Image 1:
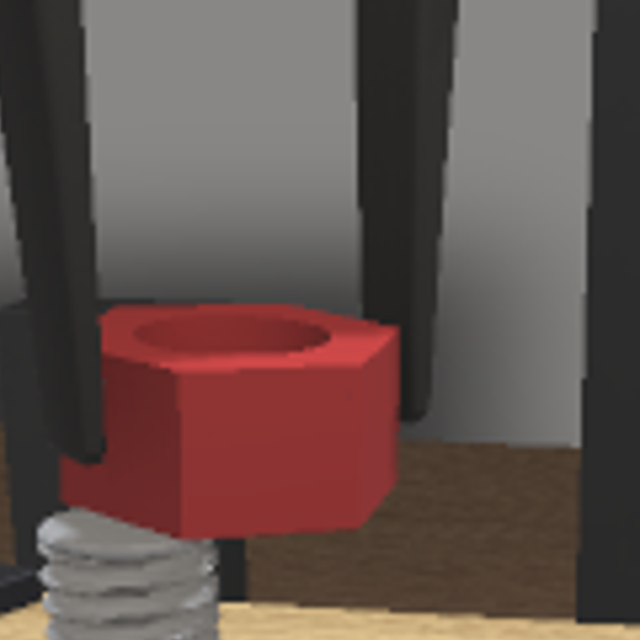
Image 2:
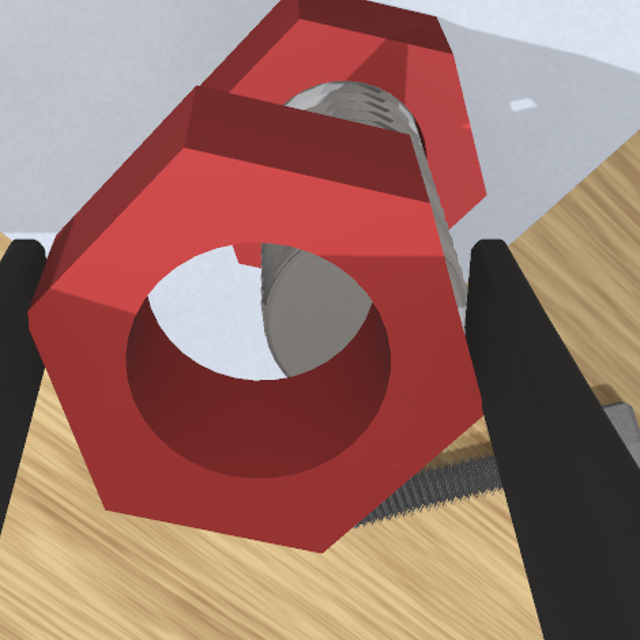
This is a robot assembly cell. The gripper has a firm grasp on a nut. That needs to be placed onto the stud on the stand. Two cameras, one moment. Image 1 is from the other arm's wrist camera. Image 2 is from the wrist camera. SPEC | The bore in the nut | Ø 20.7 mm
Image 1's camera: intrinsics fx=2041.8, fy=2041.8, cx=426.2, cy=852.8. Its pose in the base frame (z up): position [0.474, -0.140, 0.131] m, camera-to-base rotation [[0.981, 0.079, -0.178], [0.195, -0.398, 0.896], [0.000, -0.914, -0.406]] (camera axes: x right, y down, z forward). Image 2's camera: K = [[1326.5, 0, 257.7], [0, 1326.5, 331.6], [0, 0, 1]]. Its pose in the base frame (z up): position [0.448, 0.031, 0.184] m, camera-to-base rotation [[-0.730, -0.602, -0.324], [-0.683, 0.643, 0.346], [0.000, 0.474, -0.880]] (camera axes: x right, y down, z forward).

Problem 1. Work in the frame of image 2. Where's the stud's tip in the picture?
(366, 323)
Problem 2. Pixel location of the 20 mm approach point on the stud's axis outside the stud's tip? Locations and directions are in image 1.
(115, 336)
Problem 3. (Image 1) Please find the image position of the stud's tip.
(126, 523)
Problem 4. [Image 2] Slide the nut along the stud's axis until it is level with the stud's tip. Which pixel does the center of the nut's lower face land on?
(260, 262)
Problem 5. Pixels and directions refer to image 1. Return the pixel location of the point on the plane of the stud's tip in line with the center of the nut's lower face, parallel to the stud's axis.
(235, 523)
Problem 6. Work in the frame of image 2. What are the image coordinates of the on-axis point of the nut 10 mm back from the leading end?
(259, 326)
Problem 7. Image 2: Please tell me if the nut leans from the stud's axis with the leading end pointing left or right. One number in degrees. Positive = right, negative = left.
0
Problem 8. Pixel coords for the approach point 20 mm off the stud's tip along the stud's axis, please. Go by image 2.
(384, 439)
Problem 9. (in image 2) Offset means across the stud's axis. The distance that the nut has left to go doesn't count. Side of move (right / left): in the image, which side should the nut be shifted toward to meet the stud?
Right
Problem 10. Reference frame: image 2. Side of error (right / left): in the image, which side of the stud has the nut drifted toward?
Left
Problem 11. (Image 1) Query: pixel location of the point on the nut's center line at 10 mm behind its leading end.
(233, 401)
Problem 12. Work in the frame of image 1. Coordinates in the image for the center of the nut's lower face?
(234, 493)
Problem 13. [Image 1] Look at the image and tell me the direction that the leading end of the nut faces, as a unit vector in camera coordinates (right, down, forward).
[-0.03, 0.90, 0.43]
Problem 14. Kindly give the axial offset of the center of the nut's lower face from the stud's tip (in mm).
3.3 mm
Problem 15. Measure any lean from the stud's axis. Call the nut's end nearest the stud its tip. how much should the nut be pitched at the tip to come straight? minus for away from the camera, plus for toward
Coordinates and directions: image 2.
+2°
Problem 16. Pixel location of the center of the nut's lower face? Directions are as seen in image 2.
(260, 278)
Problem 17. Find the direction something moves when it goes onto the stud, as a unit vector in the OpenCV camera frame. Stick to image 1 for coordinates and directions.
[0.00, 0.91, 0.41]
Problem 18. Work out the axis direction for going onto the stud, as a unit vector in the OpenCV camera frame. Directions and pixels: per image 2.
[0.00, -0.47, 0.88]
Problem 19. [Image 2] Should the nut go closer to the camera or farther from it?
Farther
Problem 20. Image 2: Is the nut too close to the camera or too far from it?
Too close
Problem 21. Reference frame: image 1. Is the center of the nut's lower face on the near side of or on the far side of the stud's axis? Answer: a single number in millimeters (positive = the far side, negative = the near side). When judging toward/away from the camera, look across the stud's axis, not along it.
-1.6
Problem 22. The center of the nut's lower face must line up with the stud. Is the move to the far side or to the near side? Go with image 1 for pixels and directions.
far side
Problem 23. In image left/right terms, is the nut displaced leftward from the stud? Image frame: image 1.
No
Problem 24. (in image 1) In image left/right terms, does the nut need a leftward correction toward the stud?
Yes
